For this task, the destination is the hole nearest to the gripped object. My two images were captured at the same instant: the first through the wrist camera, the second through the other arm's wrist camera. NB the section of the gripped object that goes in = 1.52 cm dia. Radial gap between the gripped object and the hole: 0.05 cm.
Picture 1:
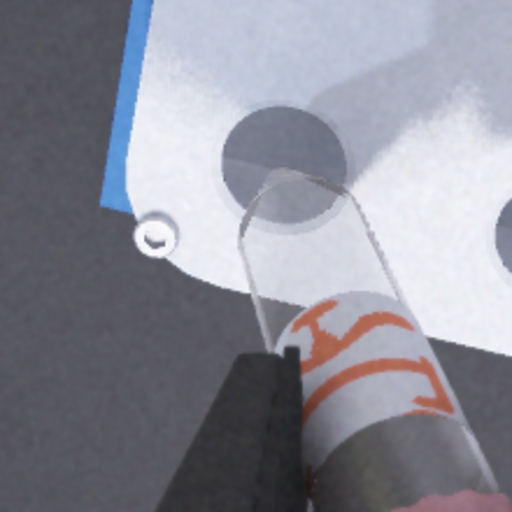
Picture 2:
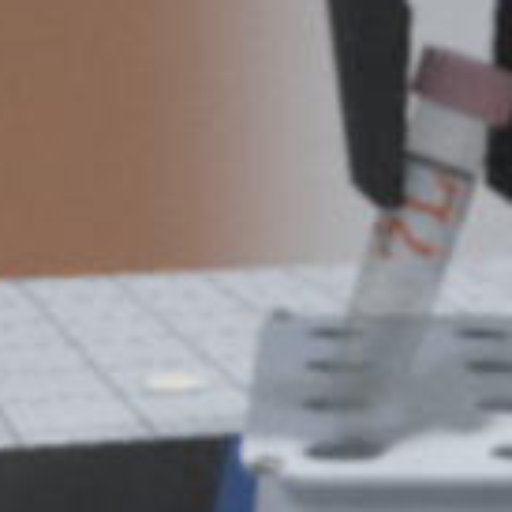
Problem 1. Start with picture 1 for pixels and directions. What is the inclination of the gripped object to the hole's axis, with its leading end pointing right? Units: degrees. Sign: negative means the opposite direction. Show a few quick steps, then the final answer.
Leading end at (281, 180)
50 mm back along its center line: (382, 440)
If it were straight, that would be at (213, 392)
The difference has a component of 178.7 px right
At about 11.42 px/mm, that's 178.7 / 11.42 = 15.6 mm
Its rear end leans asin(15.6 / 50) = 18° that way, so its leading end points left
Answer: -18

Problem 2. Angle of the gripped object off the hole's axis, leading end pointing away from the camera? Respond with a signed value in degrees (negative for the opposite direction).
-2

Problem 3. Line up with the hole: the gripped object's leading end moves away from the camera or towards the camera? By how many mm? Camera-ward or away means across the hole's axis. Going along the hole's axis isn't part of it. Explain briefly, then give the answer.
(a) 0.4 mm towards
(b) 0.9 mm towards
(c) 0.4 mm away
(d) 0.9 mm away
Picture 1: leading end at (281, 180), hole at (283, 169)
Picture 2: leading end at (343, 440), hole at (342, 448)
Let g be the gap along the axis, d the offset away from picture 1's camera, and s the offset to the right in picture 1
s ≈ 0.3 mm
In picture 1 it looks 1.5 mm out along the axis: 0.37 g + 0.93 d = 1.5
In picture 2 it looks 1.5 mm out along the axis: 0.96 g - 0.27 d - 0.02 s = 1.5
Solving: g = 1.8 mm, d = 0.9 mm
Answer: b
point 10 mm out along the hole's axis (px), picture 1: (273, 198)
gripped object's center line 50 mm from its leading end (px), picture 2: (428, 194)
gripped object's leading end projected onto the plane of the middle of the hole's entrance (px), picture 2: (343, 450)
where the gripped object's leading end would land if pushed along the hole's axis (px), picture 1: (283, 175)

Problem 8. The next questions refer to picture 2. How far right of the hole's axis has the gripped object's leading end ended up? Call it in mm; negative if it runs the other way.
0.2
